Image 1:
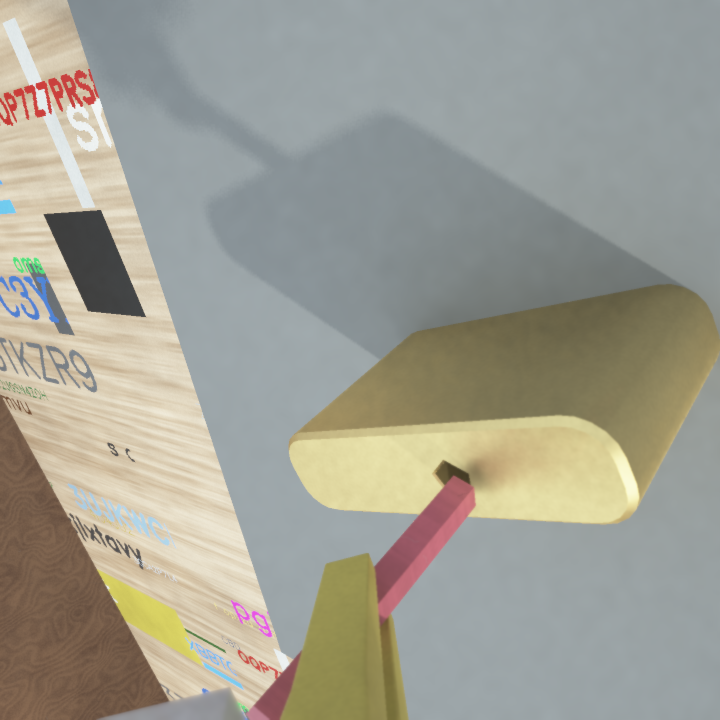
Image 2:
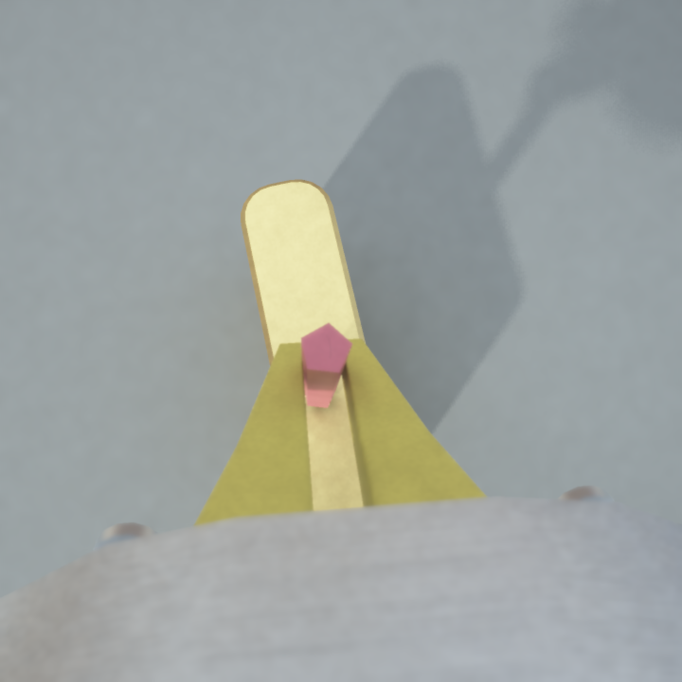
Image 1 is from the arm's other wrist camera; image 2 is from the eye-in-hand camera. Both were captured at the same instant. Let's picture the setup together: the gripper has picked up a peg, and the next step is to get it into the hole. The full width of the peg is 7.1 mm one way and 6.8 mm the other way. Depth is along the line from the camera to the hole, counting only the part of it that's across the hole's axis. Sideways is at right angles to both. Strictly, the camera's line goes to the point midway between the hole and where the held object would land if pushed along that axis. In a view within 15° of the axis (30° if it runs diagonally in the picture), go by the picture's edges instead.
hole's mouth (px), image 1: (453, 480)
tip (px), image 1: (460, 492)
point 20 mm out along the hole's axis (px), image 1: (395, 548)
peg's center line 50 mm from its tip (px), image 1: (288, 698)
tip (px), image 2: (319, 393)
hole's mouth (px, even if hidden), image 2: (318, 378)
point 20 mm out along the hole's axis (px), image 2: (315, 363)
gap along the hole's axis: 3.0 mm
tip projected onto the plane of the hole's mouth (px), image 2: (319, 394)
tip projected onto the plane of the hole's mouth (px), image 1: (468, 482)

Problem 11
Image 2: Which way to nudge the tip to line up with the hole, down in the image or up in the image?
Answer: up

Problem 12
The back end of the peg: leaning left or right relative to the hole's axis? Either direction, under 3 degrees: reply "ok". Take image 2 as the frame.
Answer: ok

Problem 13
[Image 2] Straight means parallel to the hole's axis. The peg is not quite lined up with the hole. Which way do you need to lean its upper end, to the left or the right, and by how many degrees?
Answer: To the left, 2.3°

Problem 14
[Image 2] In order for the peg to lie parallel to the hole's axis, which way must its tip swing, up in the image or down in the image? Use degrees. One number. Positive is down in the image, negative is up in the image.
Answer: 1.2

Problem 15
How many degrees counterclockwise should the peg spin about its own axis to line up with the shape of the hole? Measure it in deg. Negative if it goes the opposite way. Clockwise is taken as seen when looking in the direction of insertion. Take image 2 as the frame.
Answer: 0.8
